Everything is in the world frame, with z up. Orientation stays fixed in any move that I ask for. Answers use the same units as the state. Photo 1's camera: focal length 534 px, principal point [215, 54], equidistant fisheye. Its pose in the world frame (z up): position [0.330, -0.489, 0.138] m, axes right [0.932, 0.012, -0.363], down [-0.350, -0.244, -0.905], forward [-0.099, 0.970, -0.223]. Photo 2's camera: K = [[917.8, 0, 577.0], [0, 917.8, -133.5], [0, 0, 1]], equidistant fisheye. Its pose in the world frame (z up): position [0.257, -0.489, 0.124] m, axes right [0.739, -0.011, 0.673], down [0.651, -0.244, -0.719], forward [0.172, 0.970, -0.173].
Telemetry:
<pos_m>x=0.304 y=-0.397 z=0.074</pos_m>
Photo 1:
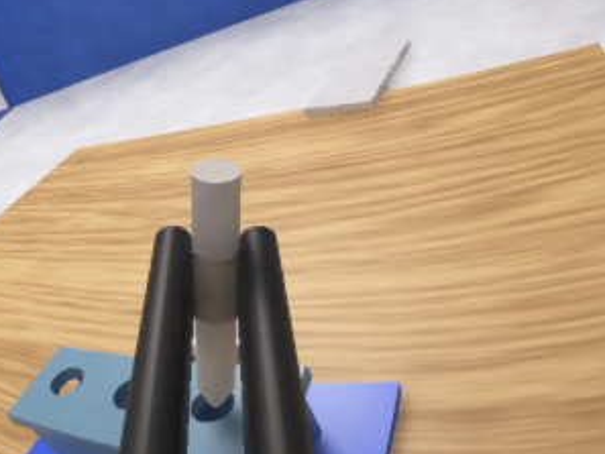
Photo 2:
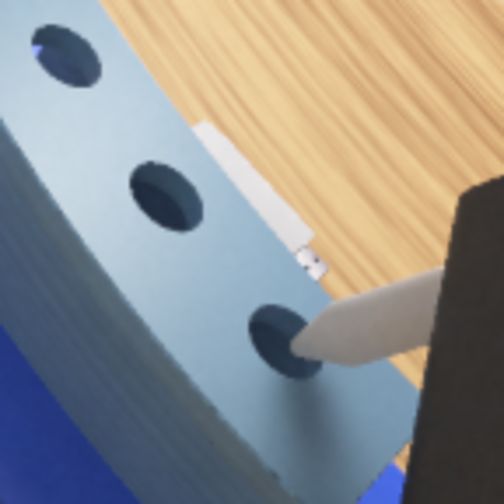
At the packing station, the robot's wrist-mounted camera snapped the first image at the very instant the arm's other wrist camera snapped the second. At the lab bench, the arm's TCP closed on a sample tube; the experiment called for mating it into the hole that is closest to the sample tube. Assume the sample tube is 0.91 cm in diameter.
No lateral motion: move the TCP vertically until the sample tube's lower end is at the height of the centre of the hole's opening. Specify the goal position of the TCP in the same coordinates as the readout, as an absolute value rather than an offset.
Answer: x=0.304 y=-0.397 z=0.073

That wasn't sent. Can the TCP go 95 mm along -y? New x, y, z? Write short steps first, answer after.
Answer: Now at x=0.304 y=-0.397 z=0.074
Move by x=0.000 y=-0.095 z=0.000
x: 0.304 + 0.000 = 0.304
y: -0.397 - 0.095 = -0.492
z: 0.074 + 0.000 = 0.074
Answer: x=0.304 y=-0.492 z=0.074
